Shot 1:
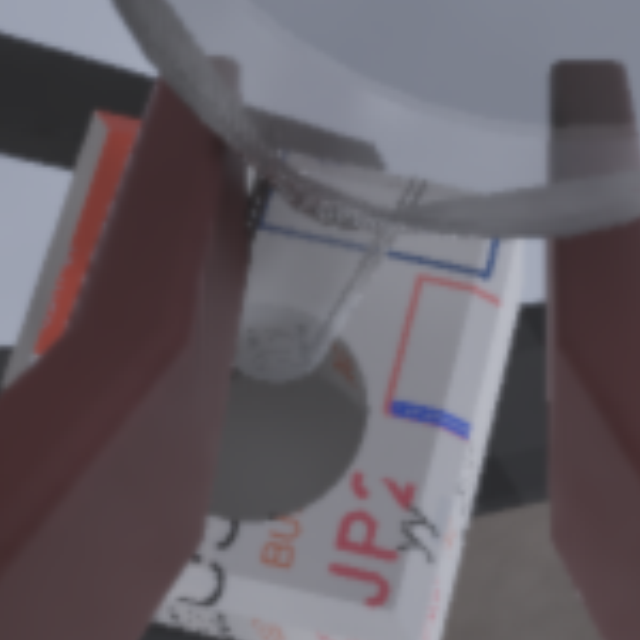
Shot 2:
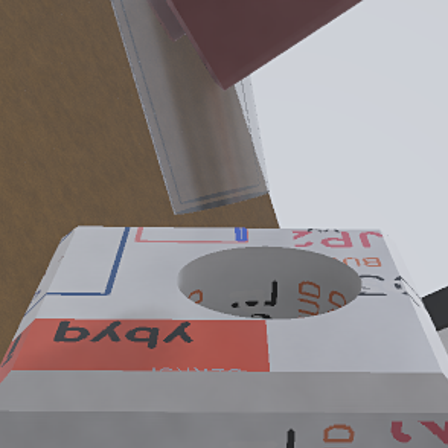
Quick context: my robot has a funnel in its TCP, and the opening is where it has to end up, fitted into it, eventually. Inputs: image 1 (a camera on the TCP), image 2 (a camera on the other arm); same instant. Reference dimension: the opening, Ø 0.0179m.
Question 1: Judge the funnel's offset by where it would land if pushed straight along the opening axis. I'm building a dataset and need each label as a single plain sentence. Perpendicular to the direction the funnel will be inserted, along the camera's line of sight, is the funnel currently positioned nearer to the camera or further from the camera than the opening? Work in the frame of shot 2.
It is positioned further from the camera.

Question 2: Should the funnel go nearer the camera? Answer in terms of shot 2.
Yes

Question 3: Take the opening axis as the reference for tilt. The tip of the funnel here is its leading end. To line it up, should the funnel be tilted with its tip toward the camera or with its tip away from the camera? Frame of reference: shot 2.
Tilt it 14° with its tip away from the camera.

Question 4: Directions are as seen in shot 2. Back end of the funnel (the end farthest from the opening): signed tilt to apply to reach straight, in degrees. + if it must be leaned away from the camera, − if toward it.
-14°

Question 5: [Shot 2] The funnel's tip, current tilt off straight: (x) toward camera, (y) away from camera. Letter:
x

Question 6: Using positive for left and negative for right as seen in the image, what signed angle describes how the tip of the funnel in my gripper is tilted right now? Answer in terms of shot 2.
-14°

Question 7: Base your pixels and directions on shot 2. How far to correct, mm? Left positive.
-4.6 mm
